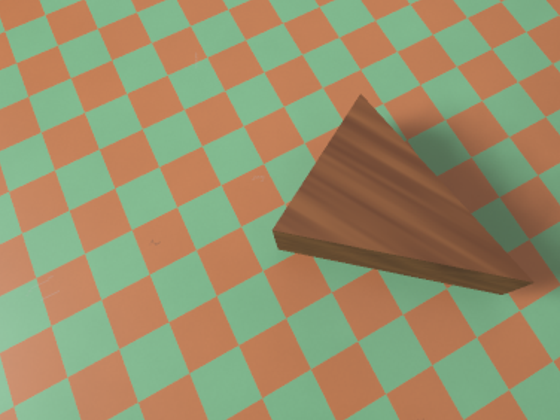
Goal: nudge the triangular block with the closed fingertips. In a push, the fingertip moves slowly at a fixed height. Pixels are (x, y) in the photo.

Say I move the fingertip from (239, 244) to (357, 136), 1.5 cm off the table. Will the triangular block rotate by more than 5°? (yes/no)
yes
